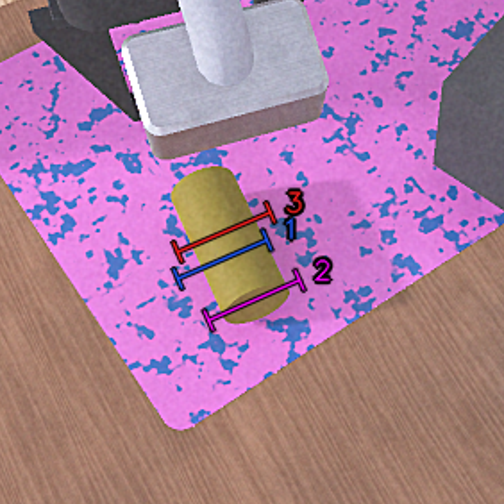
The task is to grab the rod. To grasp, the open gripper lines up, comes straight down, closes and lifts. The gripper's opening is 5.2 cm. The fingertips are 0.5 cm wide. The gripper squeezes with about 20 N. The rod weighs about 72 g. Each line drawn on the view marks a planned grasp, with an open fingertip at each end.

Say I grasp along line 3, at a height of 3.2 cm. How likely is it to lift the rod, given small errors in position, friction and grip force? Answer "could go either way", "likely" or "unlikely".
unlikely
